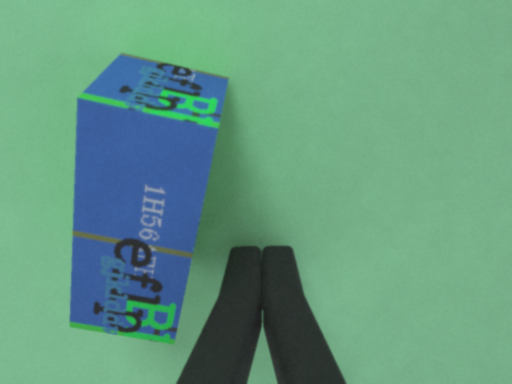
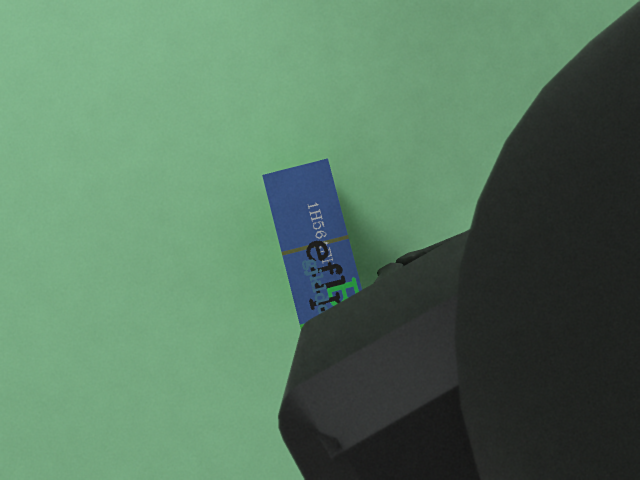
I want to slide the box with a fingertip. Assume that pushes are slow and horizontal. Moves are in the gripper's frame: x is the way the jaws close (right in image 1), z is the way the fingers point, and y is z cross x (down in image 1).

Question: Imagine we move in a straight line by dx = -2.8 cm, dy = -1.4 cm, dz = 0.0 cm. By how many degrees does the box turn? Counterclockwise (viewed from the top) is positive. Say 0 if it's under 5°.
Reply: -35

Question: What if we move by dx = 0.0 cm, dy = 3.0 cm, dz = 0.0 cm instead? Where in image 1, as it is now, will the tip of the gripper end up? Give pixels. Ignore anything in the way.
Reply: [264, 334]

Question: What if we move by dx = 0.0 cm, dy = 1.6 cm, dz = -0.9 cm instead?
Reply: [263, 325]
